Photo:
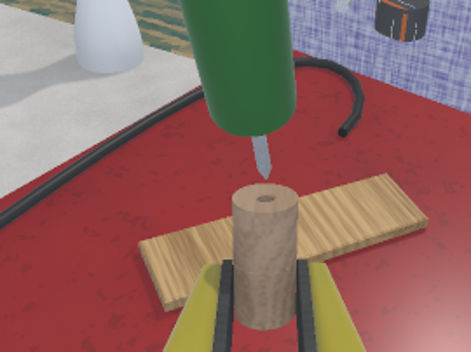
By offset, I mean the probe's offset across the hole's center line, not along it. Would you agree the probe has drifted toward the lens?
Yes
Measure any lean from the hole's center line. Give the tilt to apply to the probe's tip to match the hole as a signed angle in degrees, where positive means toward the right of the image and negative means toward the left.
-6°
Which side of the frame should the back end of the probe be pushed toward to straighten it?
Right
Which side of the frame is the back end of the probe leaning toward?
Left
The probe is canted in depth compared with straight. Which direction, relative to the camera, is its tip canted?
Away from the camera
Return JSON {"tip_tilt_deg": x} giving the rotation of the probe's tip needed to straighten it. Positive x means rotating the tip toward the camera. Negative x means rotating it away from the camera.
{"tip_tilt_deg": 33}
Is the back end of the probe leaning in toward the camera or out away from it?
toward
